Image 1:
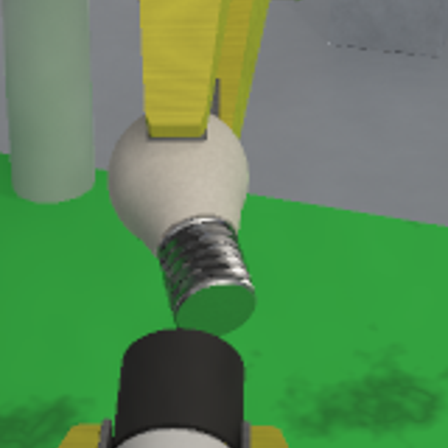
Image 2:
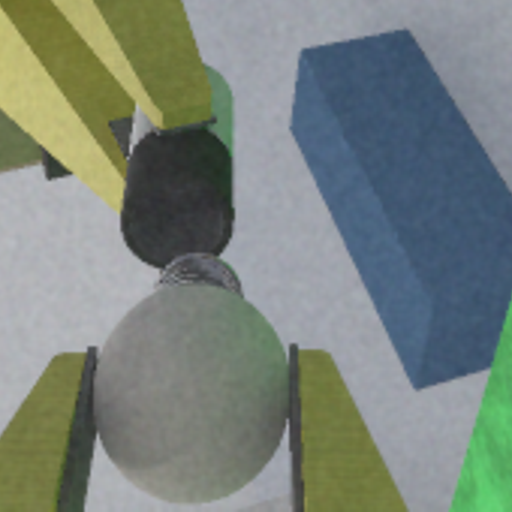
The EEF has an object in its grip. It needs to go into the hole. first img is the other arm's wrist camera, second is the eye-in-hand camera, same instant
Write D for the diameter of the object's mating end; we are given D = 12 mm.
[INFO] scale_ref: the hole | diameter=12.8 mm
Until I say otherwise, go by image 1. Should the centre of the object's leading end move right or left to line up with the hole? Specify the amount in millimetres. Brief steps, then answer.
Leading end at (216, 311), hole at (183, 364)
Gap along the axis ≈ 10.3 mm
Pushed straight in, it lands at (212, 379)
Its miss has a component of 30.5 px right
Scale that way ≈ 7.85 px/mm
Offset = 30.5 / 7.85 = 3.9 mm
Answer: Left, 3.9 mm
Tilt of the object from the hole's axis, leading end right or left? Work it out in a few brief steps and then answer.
Leading end at (216, 311)
30 mm back along its center line: (172, 156)
If it were straight, that would be at (223, 150)
The difference has a component of 50.4 px left
At about 6.4 px/mm, that's 50.4 / 6.4 = 7.9 mm
Its back end leans asin(7.9 / 30) = 15° that way, so its leading end points right
Answer: Right
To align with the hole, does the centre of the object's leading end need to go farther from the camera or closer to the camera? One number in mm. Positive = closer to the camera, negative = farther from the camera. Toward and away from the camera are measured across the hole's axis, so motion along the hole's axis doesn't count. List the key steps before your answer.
Image 1: leading end at (216, 311), hole at (183, 364)
Image 2: leading end at (198, 296), hole at (177, 224)
Let g be the gap along the axis, d the offset away from image 1's camera, and s the offset to the right in image 1
s ≈ 3.9 mm
In image 1 it looks 7.0 mm out along the axis: 0.82 g - 0.57 d + 0.01 s = 7.0
In image 2 it looks 3.3 mm across the axis (right is positive): 0.98 d + 0.18 s = 3.3
Solving: g = 10.3 mm, d = 2.7 mm
Answer: 2.7
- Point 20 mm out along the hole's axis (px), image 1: (191, 240)
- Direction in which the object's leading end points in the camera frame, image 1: [0.23, 0.53, -0.81]
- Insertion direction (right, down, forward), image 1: [-0.03, 0.56, -0.83]
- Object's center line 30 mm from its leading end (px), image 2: (191, 411)
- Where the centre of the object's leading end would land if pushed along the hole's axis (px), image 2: (199, 246)
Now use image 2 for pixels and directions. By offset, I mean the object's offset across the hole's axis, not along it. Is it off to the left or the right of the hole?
right
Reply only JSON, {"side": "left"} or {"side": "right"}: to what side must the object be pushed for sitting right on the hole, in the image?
{"side": "left"}
